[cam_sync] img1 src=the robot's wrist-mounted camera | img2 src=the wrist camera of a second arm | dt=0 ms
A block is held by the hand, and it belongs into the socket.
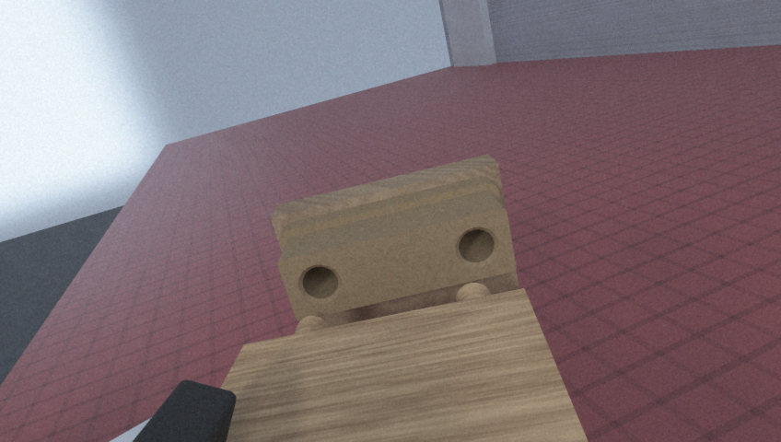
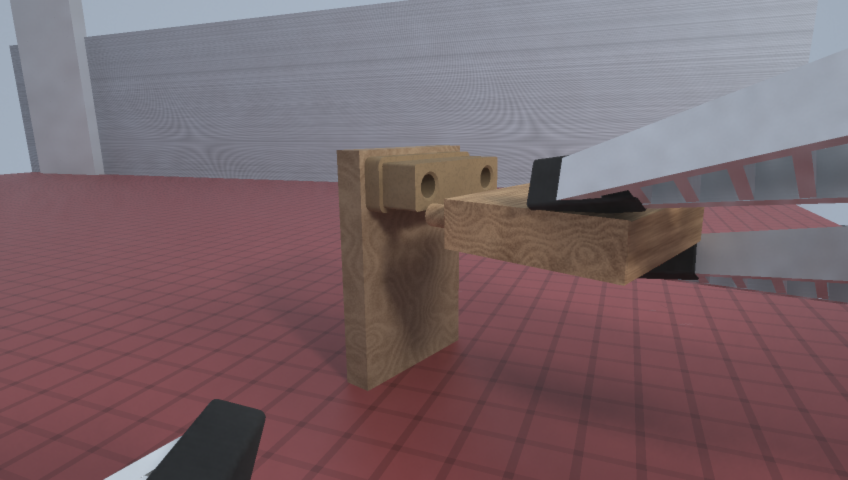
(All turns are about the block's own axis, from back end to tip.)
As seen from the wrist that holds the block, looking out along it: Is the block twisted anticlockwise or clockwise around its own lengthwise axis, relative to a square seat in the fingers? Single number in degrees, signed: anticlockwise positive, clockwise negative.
30
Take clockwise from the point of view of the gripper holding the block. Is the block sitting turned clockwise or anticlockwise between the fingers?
Anticlockwise
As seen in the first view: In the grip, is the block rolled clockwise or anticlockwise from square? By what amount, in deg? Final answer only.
Anticlockwise, 30°
